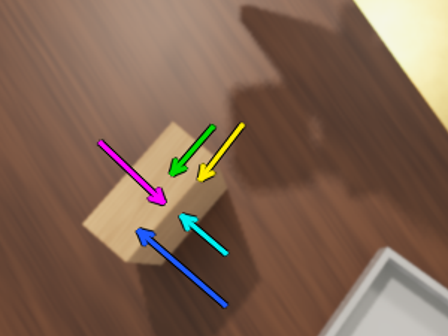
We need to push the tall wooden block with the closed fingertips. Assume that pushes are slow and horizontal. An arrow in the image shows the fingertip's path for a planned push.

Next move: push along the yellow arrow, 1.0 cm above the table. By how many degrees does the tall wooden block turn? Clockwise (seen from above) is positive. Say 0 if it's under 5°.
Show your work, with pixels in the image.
The push goes from (242, 125) to (200, 178).
In the image, it goes mostly down.
The center of mass is at (166, 203). Projected to the push's height, it's at (176, 210).
The push's line passes through the center of mass.
Pushing down, through the center of mass, slides it with almost no turn.
Answer: 0
